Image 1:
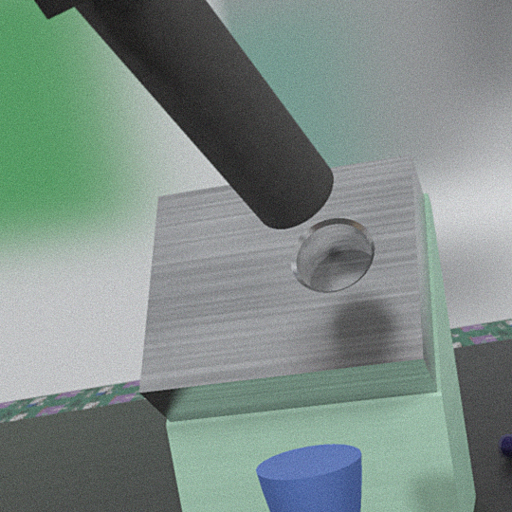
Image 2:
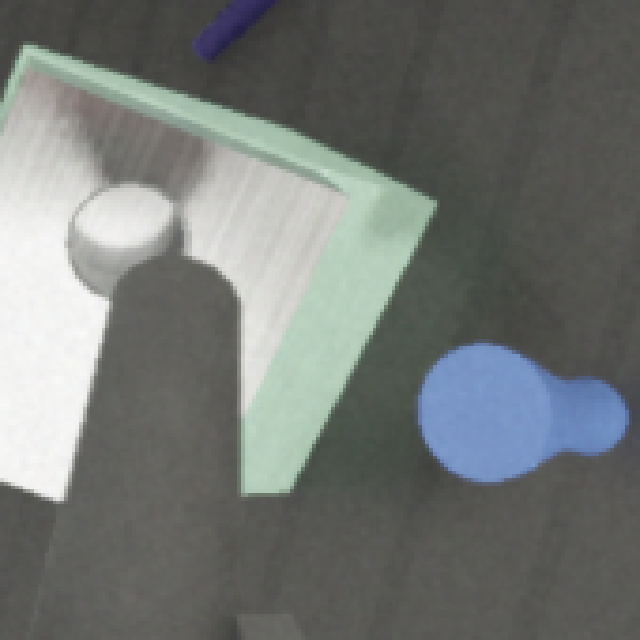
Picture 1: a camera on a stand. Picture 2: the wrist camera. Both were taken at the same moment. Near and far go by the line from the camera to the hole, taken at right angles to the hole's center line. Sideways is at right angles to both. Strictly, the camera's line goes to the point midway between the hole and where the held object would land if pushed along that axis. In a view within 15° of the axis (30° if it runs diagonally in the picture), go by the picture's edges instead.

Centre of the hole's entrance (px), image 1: [332, 254]
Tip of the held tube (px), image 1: [294, 193]
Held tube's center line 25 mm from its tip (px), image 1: [235, 120]
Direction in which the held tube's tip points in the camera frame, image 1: [0.46, 0.53, 0.71]
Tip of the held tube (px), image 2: [175, 315]
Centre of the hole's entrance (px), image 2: [128, 243]
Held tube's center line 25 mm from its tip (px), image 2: [163, 410]
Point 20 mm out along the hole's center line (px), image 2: [139, 278]
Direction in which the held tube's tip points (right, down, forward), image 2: [0.17, -0.43, 0.89]
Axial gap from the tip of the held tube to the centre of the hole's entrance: 33 mm
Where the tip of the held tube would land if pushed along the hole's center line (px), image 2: [150, 251]
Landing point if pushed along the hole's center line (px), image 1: [332, 268]
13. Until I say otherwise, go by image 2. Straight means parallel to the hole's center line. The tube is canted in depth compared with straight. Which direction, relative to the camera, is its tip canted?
Toward the camera
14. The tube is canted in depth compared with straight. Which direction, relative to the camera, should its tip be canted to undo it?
Away from the camera
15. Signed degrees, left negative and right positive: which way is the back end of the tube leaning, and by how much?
-13°
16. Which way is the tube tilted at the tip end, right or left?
Right
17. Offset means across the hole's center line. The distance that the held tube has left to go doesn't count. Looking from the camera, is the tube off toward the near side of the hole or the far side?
Far side
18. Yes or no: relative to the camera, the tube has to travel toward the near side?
Yes
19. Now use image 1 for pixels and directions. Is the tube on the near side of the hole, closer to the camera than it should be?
Yes
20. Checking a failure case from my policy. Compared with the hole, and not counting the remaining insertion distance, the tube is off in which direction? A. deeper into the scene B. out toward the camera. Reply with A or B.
B
